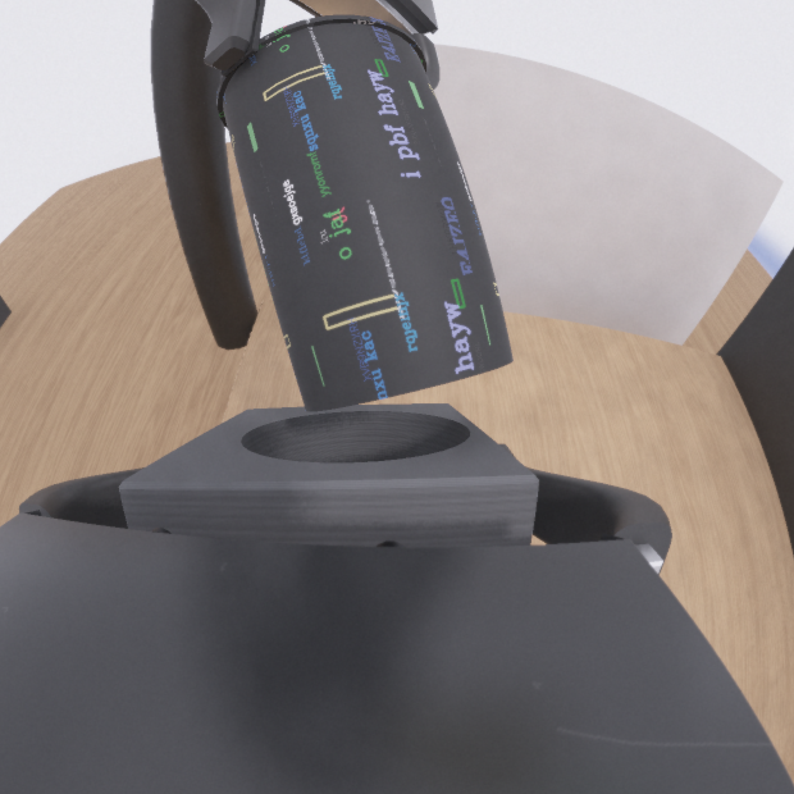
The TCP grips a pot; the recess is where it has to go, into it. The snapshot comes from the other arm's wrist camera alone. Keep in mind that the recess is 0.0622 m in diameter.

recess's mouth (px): (355, 429)
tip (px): (408, 381)
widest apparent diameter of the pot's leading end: 212 px
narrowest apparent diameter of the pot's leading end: 17 px
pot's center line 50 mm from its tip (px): (358, 199)
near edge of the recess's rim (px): (346, 462)
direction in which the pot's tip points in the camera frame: [0.25, 0.94, 0.22]
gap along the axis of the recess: 13.4 mm
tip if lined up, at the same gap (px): (353, 380)
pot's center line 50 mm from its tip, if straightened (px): (403, 191)
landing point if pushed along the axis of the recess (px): (409, 433)
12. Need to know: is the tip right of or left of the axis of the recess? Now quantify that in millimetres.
right, 14.2 mm
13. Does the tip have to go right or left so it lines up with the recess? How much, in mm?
left, 14.2 mm
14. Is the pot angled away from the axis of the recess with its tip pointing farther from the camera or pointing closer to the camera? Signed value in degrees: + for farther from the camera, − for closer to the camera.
-1.7
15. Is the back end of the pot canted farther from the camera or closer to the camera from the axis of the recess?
farther
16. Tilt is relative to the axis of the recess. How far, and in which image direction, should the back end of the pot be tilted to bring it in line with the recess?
13.2° to the right
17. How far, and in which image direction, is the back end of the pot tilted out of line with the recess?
13.2° to the left
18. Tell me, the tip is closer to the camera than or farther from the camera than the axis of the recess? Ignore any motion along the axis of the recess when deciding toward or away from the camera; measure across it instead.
closer
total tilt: 13.3 degrees
